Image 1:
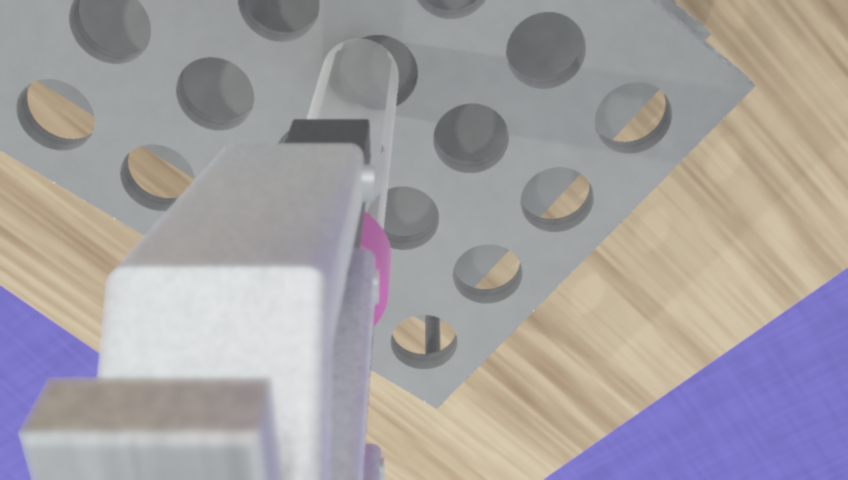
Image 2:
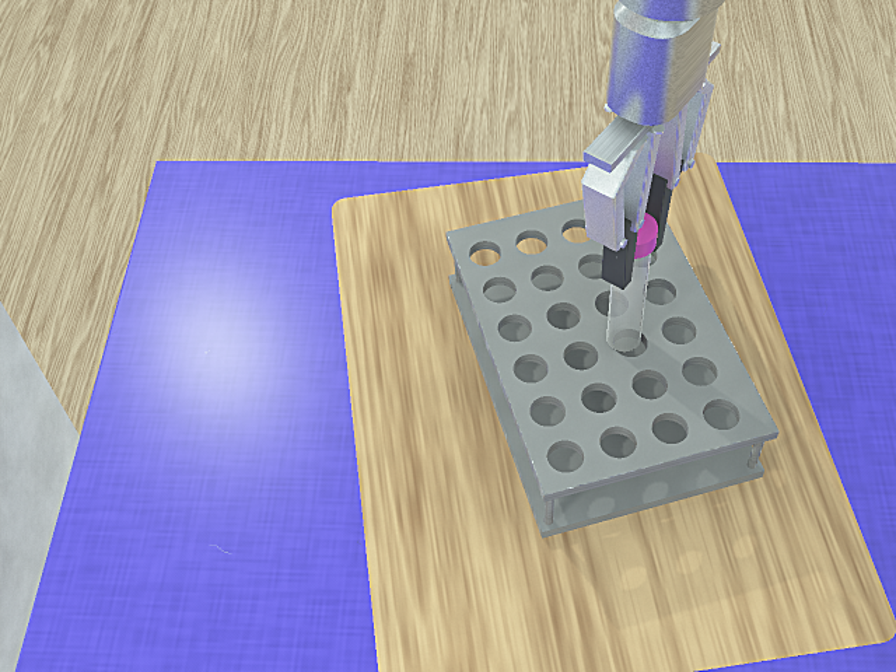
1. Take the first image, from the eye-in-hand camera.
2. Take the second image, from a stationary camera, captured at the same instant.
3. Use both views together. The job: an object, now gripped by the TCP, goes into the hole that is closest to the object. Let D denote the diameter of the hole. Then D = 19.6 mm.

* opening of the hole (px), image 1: (378, 73)
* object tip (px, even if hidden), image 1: (360, 74)
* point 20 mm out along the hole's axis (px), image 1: (374, 103)
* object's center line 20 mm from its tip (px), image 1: (354, 105)
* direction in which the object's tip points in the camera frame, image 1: [0.01, -0.52, 0.86]
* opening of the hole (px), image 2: (630, 343)
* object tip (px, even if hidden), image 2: (623, 339)
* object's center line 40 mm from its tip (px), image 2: (627, 295)
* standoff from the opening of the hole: 0.4 mm
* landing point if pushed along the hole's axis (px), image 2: (623, 339)
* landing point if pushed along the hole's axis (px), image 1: (360, 73)
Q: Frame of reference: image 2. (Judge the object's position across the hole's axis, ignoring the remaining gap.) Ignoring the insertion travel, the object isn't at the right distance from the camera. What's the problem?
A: It's too far from the camera.
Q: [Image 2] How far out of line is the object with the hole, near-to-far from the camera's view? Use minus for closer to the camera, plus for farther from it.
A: +1.8 mm
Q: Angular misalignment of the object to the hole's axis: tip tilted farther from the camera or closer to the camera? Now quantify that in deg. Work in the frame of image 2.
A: farther, 0.8°
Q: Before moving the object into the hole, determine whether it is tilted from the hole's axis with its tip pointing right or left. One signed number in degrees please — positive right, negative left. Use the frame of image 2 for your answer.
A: 1.3
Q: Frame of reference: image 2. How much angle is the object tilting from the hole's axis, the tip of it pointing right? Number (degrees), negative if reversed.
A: 1.3
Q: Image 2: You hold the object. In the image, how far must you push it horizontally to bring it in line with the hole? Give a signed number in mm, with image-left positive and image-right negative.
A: -4.1 mm
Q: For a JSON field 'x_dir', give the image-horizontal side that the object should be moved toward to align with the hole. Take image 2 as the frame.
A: right
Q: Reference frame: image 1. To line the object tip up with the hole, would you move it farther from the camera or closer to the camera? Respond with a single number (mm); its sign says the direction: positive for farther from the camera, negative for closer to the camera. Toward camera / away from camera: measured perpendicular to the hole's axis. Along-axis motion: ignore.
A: -0.8
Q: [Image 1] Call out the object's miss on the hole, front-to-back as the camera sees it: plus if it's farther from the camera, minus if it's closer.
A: +0.8 mm
